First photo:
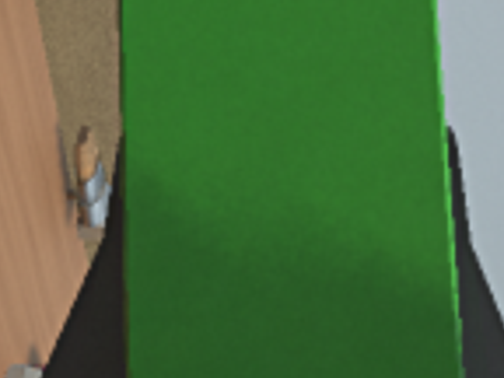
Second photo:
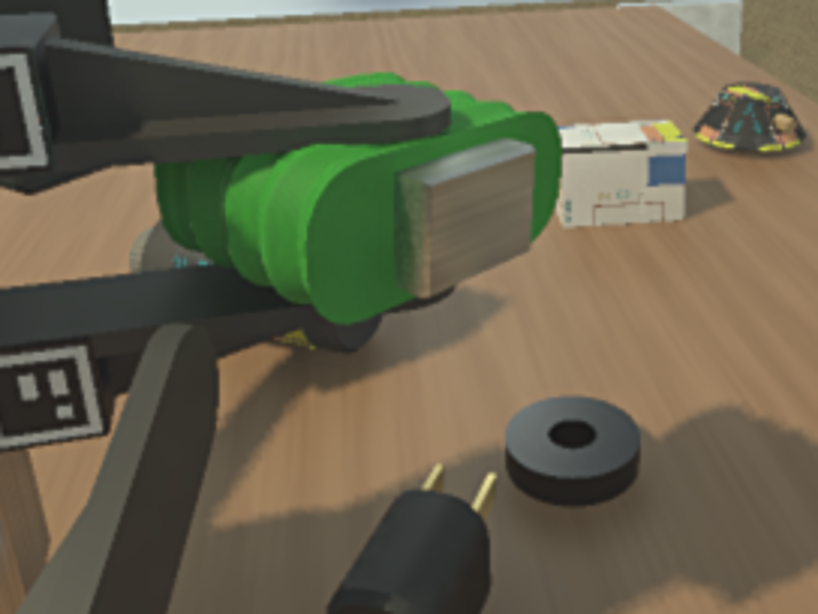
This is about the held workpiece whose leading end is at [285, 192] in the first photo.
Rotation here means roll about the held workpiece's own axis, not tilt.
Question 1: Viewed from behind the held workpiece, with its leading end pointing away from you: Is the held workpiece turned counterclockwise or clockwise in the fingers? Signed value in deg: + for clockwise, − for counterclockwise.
-3
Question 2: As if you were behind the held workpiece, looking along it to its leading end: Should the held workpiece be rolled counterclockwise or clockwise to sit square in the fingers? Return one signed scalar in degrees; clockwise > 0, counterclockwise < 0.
3
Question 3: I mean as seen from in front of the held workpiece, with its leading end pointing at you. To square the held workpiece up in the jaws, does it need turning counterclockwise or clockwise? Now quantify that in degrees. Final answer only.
counterclockwise, 3°
